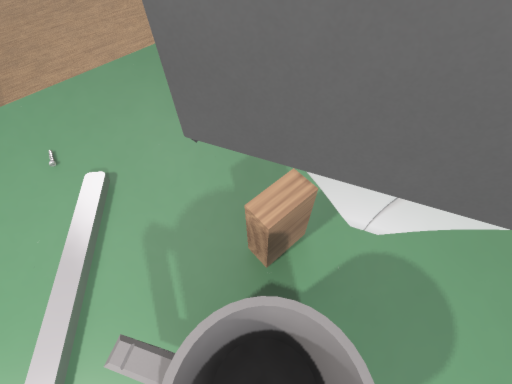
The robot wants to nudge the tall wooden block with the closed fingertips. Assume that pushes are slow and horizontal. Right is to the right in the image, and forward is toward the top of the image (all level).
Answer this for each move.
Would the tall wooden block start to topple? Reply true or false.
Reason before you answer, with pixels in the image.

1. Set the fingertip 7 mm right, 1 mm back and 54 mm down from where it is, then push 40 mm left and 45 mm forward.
Center of mass: [279, 221]
Path: [348, 270] to [275, 203]
The push is 54 mm up, and the edge of the base is 11 mm past the center of mass.
Tipping takes table friction over about 0.2, and most tables have more.
Answer: true
